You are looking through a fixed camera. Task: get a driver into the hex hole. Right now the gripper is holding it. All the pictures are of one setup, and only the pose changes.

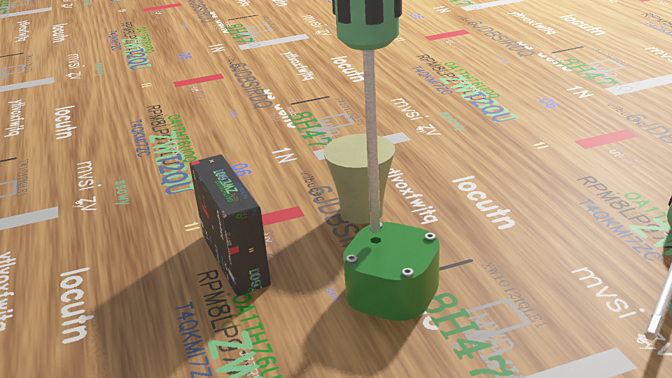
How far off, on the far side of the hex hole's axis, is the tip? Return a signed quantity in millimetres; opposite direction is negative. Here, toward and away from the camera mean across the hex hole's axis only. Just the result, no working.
0.0
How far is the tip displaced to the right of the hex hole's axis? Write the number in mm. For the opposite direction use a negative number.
0.0
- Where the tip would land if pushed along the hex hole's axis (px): (375, 240)
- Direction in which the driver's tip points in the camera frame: [0.06, 0.86, 0.52]
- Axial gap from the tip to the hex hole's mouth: 4.5 mm

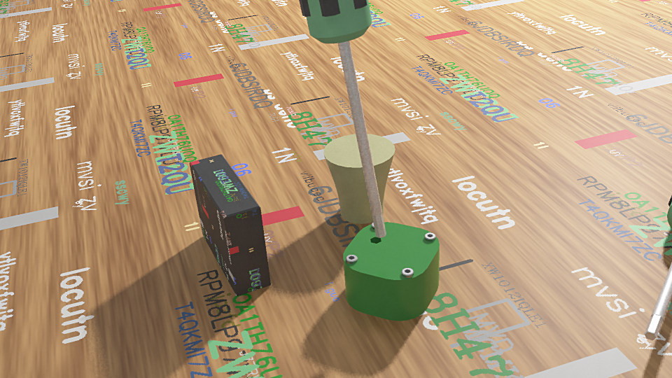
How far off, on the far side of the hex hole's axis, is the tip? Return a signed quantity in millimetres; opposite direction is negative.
-10.8
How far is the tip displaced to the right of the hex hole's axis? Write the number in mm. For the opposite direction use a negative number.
2.2
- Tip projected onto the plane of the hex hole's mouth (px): (382, 256)
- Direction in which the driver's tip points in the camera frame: [0.19, 0.88, 0.43]
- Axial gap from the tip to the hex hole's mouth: 9.6 mm

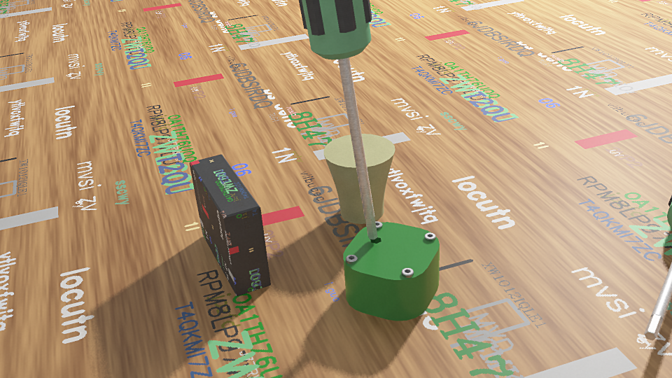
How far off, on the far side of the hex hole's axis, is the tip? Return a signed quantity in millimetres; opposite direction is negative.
-0.3
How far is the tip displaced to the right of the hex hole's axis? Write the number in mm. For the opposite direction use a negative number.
-1.1
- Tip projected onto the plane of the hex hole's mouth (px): (373, 240)
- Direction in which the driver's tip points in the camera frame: [0.16, 0.86, 0.49]
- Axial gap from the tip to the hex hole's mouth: 1.6 mm

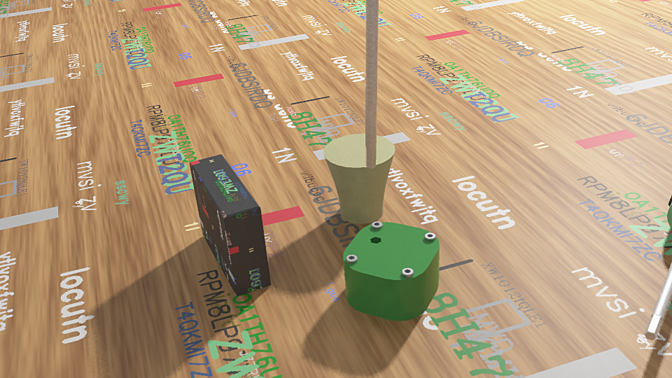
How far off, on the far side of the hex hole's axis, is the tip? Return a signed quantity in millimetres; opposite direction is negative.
-1.2
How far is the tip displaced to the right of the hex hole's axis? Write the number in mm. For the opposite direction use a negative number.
-0.8
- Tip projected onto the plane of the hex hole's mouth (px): (373, 242)
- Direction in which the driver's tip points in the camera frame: [0.03, 0.74, 0.67]
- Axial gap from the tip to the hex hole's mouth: 34.9 mm

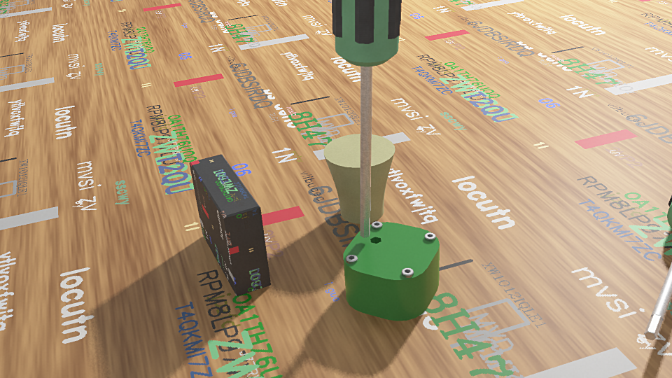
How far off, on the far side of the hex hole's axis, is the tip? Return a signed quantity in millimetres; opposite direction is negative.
0.4
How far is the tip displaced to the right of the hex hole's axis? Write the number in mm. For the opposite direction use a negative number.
-4.2
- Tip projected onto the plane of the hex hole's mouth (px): (365, 240)
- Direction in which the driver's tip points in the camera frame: [0.02, 0.81, 0.59]
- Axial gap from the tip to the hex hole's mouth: 2.4 mm
